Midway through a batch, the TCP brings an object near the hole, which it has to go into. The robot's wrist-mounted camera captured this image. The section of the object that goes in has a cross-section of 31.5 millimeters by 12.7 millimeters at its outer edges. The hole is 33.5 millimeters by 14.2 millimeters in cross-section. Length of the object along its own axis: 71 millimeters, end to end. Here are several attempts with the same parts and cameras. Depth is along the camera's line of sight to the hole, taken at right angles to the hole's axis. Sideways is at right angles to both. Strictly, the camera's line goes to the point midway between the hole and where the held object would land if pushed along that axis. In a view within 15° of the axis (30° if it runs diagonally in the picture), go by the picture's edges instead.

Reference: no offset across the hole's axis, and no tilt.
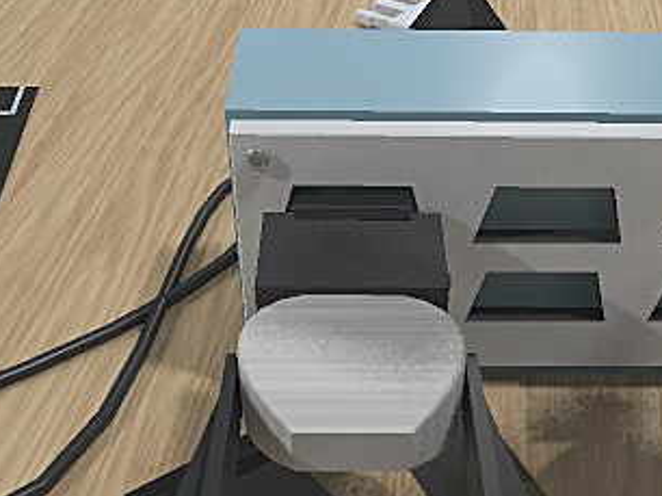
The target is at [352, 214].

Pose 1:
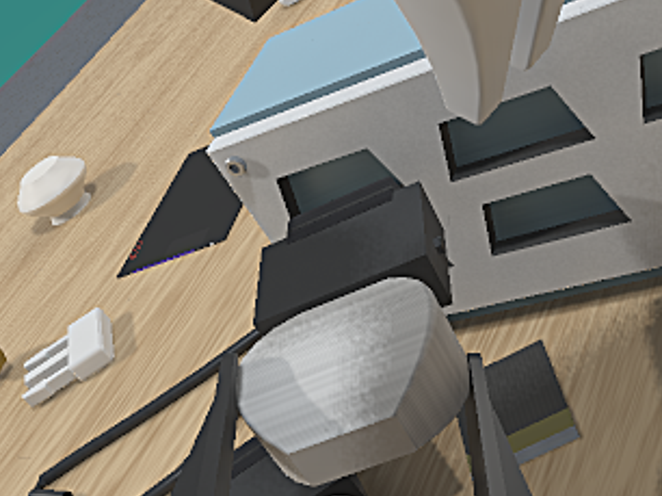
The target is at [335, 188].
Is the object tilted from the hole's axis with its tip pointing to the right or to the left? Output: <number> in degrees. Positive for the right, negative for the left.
-12

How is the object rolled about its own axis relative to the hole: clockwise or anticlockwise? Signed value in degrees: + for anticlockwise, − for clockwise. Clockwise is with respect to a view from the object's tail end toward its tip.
-3

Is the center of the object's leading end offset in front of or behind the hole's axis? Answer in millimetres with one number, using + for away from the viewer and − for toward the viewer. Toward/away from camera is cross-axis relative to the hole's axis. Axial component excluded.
-6.9

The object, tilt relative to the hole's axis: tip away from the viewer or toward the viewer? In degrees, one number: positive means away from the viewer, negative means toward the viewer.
13

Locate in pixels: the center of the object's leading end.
[352, 219]

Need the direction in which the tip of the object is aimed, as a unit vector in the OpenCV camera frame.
[-0.02, -0.68, 0.73]

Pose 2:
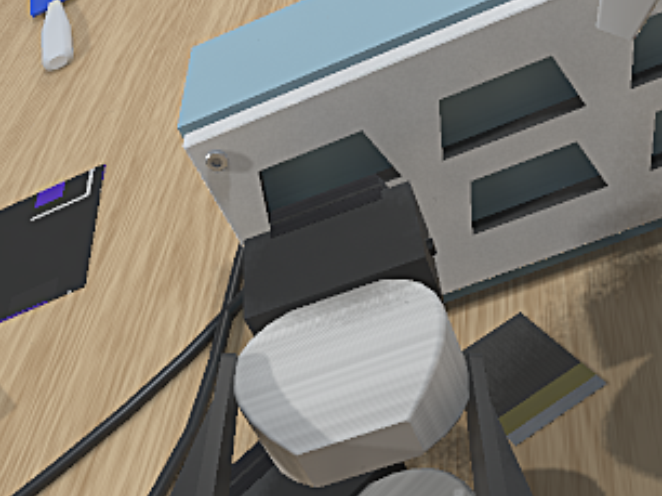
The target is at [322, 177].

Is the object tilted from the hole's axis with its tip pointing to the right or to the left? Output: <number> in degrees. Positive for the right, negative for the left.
-2

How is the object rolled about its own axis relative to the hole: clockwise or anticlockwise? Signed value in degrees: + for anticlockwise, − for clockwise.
-2

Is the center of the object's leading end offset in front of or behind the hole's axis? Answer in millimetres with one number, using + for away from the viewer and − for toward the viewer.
-1.1

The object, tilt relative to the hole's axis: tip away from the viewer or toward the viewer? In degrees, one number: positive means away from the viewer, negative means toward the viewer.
-1

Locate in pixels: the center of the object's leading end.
[334, 214]

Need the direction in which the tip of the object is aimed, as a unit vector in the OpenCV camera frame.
[-0.09, -0.70, 0.71]

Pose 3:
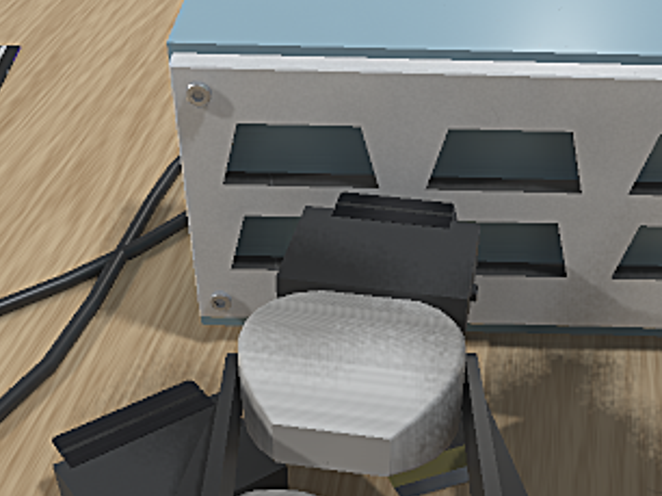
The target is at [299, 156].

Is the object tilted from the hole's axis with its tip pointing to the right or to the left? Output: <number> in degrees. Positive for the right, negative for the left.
9

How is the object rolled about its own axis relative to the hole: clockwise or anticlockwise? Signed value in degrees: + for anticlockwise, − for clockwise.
0

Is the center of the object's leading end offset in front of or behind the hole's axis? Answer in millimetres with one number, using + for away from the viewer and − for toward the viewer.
11.7

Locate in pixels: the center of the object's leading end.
[396, 222]

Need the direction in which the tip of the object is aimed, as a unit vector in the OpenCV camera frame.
[0.16, -0.67, 0.73]

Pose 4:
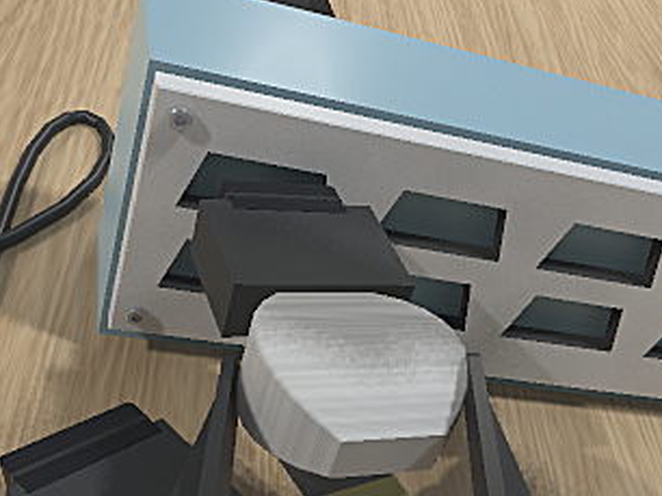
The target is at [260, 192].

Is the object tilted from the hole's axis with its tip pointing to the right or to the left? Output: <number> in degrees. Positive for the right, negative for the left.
-9

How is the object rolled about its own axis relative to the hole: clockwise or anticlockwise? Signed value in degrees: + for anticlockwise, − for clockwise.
2

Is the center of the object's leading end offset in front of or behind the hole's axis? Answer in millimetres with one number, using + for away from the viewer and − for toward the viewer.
1.0

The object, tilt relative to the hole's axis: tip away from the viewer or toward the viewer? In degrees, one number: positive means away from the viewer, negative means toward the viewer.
-4

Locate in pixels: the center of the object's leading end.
[271, 207]

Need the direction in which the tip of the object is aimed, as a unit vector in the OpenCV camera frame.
[-0.34, -0.71, 0.62]

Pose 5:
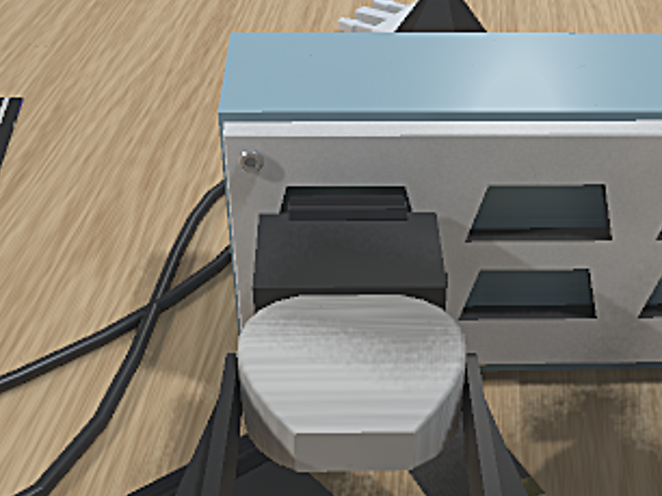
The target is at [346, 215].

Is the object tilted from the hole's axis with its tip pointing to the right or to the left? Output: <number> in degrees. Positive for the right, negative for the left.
0

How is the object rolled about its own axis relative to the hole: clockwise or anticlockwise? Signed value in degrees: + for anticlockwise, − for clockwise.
0

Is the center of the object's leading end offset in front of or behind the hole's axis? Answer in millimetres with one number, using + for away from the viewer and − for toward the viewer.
-0.7

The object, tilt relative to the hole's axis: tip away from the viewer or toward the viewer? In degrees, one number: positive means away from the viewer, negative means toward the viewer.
-1

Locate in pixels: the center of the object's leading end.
[347, 220]

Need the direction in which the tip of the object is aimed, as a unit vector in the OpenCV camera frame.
[-0.04, -0.68, 0.73]

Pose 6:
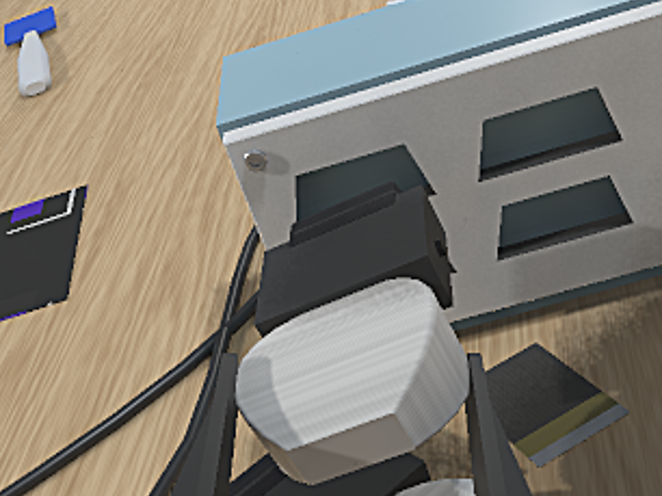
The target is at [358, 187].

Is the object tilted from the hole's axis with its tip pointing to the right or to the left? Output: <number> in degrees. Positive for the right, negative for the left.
4

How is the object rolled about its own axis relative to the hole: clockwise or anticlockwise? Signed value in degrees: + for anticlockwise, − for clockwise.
10

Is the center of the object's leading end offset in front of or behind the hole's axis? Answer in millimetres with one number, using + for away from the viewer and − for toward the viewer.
1.1

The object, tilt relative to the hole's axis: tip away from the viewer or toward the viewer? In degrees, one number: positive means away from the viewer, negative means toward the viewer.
-2

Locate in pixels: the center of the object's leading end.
[354, 224]

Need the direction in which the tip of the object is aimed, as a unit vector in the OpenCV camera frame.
[-0.01, -0.66, 0.75]

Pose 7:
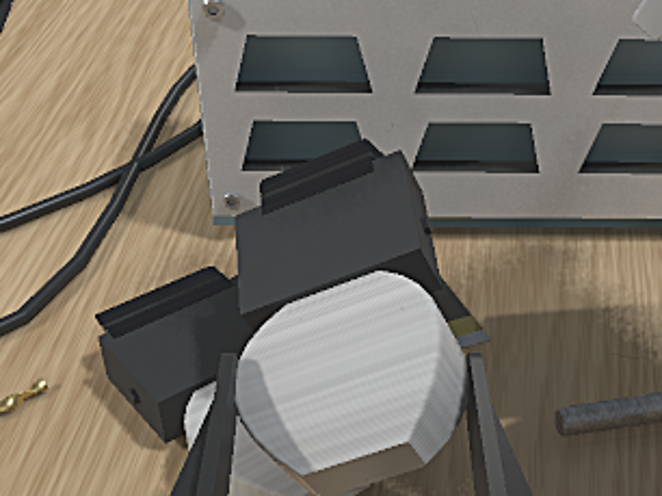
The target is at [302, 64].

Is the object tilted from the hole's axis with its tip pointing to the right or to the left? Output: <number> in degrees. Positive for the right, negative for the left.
-7

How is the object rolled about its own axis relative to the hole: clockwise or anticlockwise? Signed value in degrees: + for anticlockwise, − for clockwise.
24

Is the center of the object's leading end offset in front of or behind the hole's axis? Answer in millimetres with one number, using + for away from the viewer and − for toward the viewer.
1.9

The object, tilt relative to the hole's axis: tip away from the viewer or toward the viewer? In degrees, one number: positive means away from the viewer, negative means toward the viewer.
-10

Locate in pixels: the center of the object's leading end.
[325, 178]

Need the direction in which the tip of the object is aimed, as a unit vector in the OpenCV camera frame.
[-0.12, -0.82, 0.56]
